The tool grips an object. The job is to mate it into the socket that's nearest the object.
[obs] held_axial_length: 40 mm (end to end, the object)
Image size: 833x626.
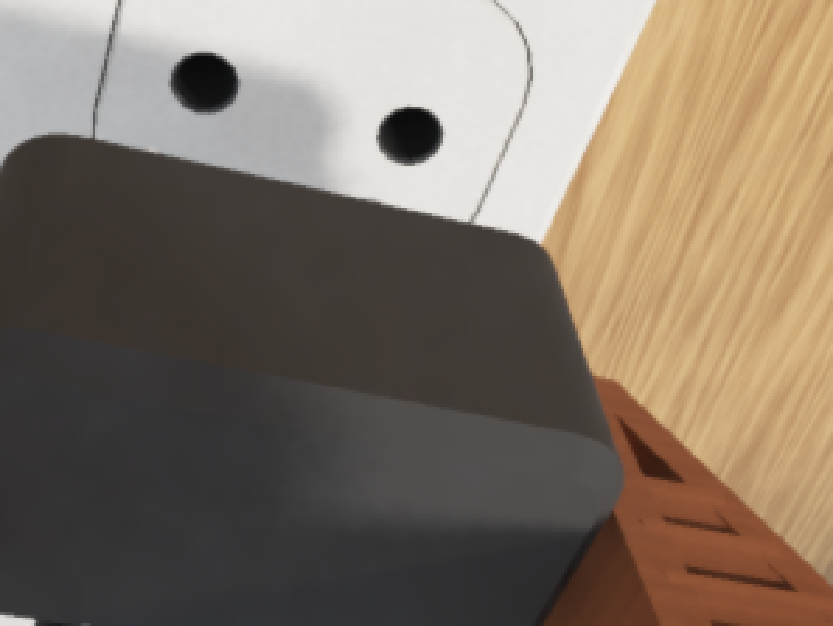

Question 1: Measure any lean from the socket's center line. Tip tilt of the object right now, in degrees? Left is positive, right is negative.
+2°
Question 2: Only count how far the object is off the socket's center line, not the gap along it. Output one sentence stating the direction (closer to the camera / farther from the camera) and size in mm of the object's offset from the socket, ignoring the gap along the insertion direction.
The object is 2.9 mm farther from the camera.
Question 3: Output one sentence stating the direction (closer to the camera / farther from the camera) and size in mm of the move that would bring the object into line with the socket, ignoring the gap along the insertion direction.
Move it 2.9 mm closer to the camera.
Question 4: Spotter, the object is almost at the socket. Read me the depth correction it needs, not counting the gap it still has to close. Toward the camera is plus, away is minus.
+2.9 mm
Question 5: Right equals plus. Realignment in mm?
4.3 mm
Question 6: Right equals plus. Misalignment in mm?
-4.3 mm
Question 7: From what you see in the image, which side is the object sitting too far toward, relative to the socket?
The left
